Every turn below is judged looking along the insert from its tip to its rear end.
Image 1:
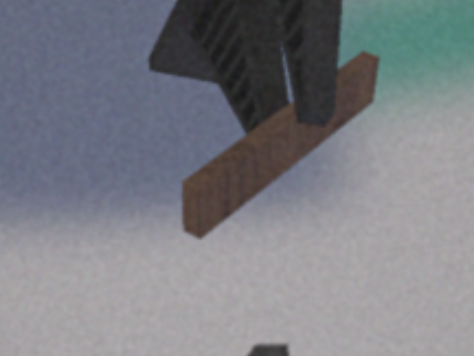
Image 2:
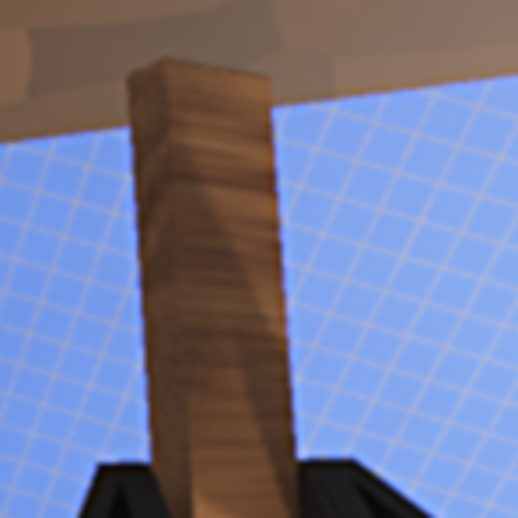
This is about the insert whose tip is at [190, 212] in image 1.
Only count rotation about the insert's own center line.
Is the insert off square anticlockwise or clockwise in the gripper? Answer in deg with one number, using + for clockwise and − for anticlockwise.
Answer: -29
